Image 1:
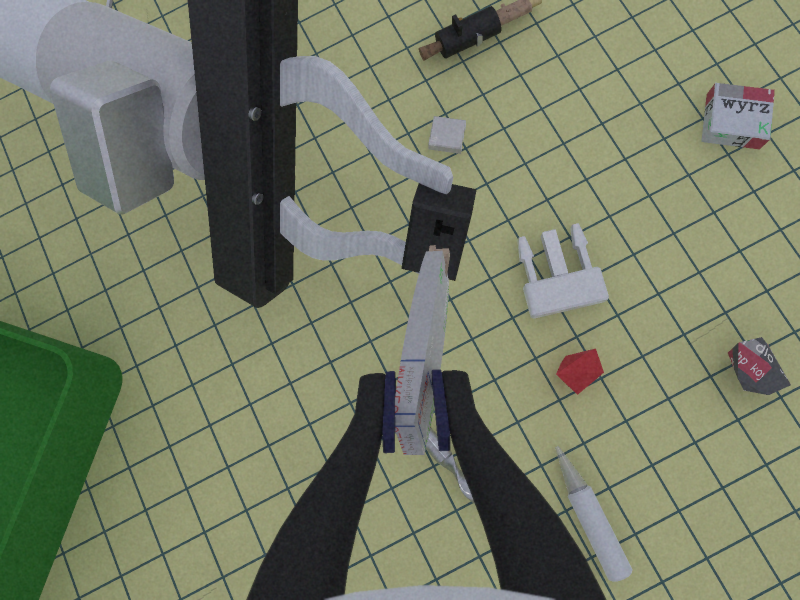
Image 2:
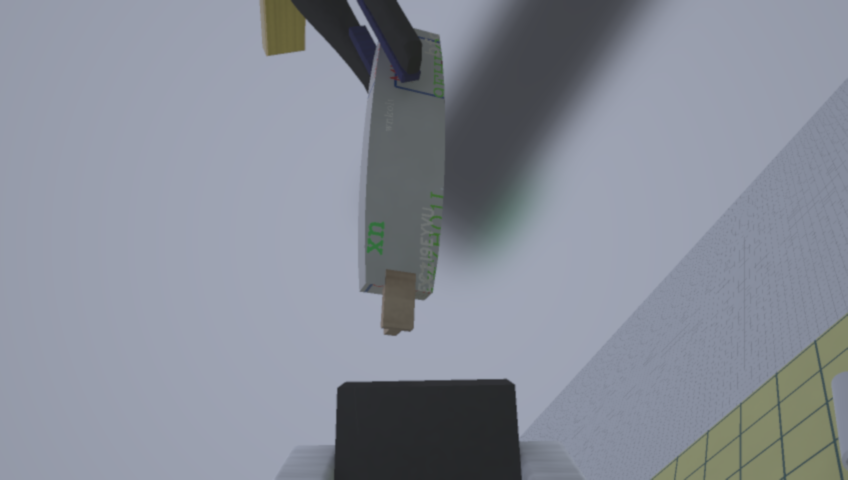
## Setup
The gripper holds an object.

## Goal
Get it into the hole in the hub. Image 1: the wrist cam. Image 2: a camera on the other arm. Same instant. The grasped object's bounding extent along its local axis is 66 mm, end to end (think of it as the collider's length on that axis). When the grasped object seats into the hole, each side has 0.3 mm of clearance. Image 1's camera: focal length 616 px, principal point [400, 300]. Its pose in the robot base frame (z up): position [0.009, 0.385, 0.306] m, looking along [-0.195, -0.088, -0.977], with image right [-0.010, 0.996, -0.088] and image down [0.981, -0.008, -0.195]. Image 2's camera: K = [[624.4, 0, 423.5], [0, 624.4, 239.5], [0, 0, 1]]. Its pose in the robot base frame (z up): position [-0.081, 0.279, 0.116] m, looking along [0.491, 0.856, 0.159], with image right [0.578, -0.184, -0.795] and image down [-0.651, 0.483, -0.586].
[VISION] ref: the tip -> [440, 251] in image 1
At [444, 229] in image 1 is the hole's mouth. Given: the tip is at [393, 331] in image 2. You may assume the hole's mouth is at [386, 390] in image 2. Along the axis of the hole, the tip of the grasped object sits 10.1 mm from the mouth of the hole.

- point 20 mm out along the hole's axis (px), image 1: [434, 268]
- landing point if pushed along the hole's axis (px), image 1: [445, 232]
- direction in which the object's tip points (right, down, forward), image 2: [-0.03, 0.91, -0.41]
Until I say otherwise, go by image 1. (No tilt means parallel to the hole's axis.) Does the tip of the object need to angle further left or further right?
Further right
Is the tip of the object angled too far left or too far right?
Too far left
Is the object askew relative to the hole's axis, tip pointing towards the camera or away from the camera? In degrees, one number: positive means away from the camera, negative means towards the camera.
-3
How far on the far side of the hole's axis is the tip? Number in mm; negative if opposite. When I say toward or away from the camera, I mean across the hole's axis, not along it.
1
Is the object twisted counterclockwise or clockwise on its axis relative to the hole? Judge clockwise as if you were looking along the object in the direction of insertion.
counterclockwise
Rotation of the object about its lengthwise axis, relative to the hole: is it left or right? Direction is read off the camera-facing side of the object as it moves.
left
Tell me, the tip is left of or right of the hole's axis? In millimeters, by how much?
right, 1 mm
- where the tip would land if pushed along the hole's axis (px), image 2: [393, 391]
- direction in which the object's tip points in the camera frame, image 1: [0.15, -0.69, 0.71]
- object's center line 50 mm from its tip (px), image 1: [418, 382]
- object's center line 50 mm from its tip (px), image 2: [406, 95]
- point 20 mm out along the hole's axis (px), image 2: [387, 276]
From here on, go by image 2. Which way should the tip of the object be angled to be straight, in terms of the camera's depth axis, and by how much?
Away from the camera, 2°
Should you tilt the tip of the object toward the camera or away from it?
away
